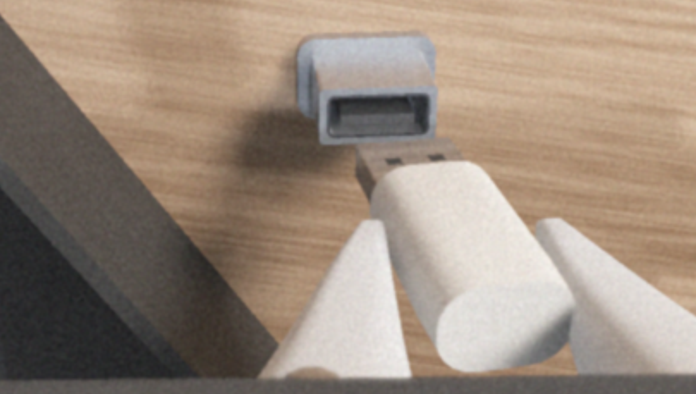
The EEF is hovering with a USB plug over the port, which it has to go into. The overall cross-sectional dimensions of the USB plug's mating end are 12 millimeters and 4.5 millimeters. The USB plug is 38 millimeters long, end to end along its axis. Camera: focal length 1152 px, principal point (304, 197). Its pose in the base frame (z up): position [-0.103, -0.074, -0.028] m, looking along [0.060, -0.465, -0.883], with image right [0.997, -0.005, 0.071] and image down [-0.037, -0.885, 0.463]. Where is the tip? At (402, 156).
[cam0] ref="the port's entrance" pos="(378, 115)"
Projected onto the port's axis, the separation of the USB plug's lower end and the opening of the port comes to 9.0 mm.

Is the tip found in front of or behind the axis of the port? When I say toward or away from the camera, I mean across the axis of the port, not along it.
Behind
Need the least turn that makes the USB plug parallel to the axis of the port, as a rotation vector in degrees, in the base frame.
[0, -7, 0]
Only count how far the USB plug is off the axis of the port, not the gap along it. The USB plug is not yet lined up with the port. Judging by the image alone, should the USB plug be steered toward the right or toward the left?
Toward the left
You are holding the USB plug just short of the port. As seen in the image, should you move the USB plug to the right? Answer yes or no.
No
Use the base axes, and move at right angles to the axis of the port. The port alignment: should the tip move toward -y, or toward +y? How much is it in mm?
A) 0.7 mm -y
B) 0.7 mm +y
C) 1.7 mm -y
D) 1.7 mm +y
D
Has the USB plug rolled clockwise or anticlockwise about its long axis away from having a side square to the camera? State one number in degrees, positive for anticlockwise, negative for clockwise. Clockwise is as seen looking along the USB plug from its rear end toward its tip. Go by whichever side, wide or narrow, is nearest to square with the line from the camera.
-30.0
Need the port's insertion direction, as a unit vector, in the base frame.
[0.00, 0.00, -1.00]
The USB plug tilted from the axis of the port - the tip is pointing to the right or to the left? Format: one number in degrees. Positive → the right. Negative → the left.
-6.3
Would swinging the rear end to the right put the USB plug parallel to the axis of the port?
No
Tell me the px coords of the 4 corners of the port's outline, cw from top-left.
(329, 98), (427, 95), (426, 132), (329, 135)
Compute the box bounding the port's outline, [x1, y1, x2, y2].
[329, 95, 427, 135]
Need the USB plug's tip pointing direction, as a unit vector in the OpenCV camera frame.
[-0.18, -0.45, 0.87]
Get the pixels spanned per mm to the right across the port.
7.7
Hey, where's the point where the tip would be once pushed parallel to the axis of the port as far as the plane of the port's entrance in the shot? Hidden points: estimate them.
(392, 126)
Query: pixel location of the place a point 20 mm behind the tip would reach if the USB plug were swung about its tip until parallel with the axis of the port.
(429, 236)
